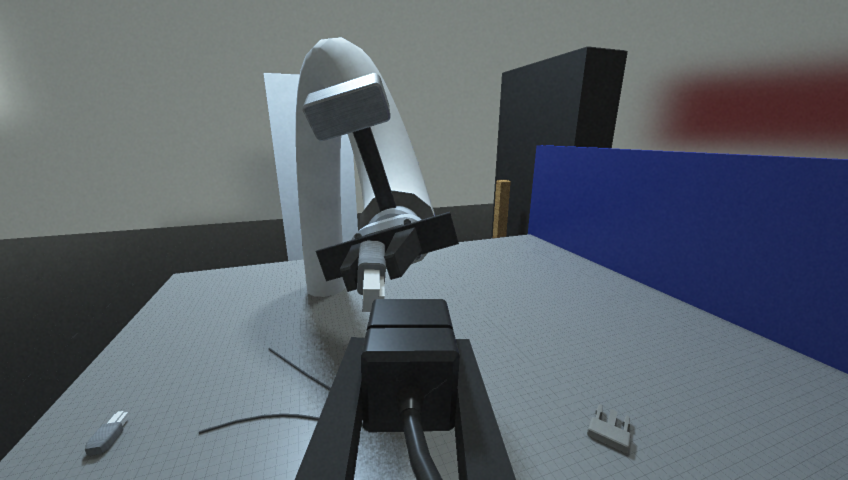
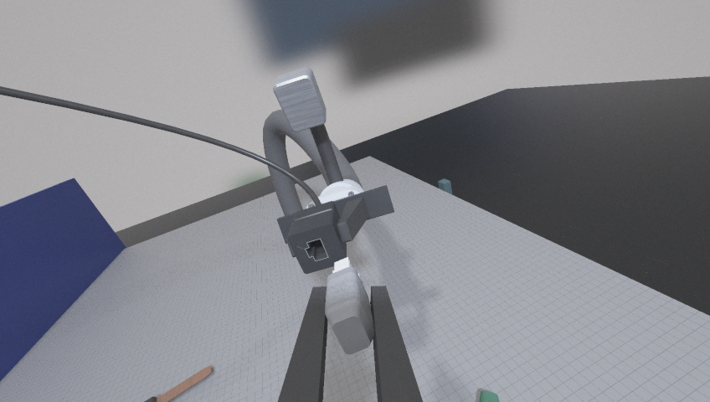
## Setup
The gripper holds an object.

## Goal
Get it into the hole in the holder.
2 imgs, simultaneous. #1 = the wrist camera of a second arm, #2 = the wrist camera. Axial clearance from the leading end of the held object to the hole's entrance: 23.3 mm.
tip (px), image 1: (370, 301)
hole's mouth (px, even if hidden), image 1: (409, 332)
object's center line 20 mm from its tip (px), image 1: (371, 274)
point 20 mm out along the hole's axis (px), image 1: (409, 304)
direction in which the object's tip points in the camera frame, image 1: [0.13, 0.46, -0.88]
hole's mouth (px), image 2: (317, 250)
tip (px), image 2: (346, 270)
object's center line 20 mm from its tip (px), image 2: (348, 295)
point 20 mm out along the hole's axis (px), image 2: (314, 274)
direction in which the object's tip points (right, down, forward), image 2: [-0.07, -0.23, 0.97]
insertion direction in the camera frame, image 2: [-0.04, -0.42, 0.91]
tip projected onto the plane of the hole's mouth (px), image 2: (345, 241)
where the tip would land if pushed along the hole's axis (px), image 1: (363, 332)
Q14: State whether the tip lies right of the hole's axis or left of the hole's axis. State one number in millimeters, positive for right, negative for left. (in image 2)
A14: 14
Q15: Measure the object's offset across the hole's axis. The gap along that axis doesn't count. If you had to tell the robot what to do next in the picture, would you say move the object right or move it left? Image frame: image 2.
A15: I'd say move it left.
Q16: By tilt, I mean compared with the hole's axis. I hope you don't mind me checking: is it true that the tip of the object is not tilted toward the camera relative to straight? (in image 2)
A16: Yes
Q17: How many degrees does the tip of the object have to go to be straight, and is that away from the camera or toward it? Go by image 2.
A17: 11°, toward the camera
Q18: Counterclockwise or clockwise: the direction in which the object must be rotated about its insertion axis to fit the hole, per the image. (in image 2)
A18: clockwise
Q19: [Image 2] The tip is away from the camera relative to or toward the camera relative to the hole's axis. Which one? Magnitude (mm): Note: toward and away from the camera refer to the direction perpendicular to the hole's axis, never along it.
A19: 6 mm toward
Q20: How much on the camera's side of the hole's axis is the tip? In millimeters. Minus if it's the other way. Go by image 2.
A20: 6
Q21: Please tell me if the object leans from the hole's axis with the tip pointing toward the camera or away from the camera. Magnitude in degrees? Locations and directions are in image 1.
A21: 10° away
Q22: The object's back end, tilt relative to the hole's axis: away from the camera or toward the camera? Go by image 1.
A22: toward
